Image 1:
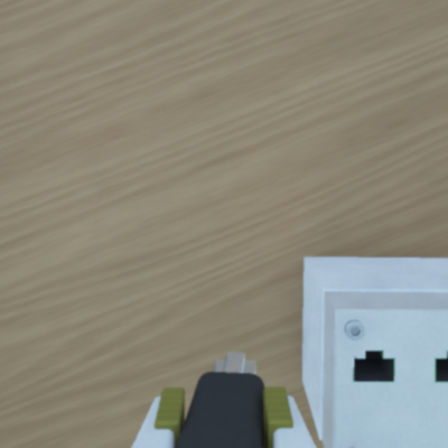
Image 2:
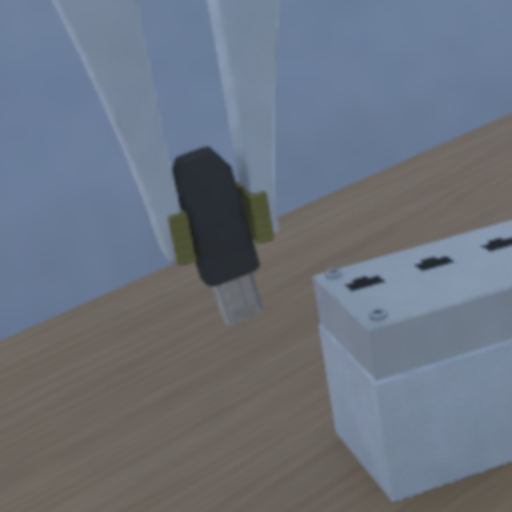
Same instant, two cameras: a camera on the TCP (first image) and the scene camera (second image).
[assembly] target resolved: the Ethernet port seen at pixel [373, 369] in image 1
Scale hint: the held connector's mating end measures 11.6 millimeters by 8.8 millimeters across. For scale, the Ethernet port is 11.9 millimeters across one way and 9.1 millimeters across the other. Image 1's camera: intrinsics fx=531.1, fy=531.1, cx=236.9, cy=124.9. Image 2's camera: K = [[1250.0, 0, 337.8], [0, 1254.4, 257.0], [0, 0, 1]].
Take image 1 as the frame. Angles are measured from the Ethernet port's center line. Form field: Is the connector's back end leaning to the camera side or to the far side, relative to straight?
The back end leans 2.4° to the camera side.
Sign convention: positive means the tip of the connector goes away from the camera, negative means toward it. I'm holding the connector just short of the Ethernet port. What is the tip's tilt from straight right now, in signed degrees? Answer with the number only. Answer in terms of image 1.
2.4
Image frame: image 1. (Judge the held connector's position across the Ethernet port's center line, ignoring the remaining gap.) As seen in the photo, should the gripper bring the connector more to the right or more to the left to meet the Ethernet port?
It should bring it more to the right.
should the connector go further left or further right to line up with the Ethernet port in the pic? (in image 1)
further right
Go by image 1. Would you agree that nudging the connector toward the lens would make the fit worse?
Yes
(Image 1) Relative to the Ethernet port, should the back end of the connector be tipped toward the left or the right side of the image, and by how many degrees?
Toward the right side, 5.4 degrees
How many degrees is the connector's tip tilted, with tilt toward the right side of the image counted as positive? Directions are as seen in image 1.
5.4°
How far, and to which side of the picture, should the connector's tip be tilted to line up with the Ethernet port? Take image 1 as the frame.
5.4° to the left
